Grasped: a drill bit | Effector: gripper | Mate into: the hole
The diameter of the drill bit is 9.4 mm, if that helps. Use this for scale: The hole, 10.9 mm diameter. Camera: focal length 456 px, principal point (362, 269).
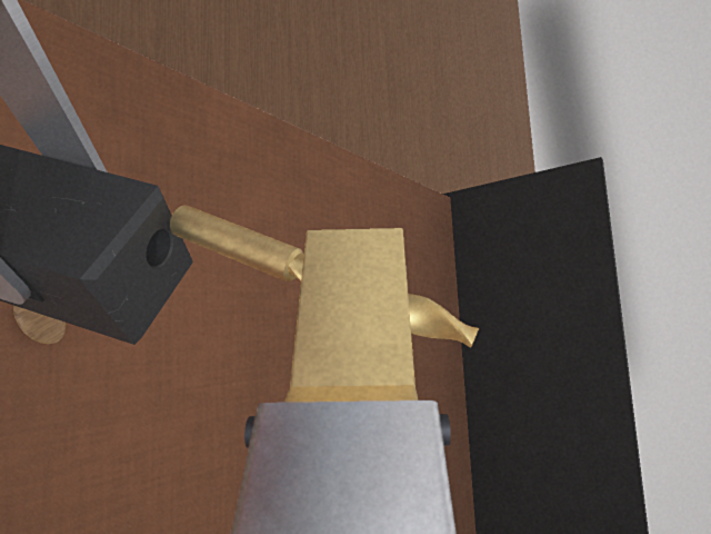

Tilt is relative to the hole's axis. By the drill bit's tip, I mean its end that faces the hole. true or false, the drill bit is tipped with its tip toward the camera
false
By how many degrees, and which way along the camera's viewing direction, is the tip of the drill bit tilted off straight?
8° away from the camera
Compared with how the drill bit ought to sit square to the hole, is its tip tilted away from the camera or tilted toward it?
Away from the camera
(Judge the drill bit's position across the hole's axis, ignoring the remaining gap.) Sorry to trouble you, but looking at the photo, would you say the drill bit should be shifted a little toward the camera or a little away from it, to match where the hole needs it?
toward
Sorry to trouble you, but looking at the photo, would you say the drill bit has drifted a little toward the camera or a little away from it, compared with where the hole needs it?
away
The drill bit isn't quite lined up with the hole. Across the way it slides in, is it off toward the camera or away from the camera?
away
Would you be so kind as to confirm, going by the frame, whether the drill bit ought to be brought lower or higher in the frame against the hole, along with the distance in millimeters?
Lower, 9.4 mm
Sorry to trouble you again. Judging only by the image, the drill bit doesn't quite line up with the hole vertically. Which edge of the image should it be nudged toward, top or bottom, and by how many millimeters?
Bottom, 9.4 mm
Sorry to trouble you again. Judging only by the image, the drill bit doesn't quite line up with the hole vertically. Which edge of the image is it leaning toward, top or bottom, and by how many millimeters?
Top, 9.4 mm
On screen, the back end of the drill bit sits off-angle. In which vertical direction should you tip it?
Up
